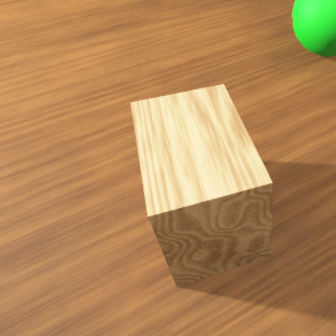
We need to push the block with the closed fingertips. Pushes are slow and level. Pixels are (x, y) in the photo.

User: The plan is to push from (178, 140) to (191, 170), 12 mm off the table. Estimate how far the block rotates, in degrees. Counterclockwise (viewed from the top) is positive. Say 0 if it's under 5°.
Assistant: 0
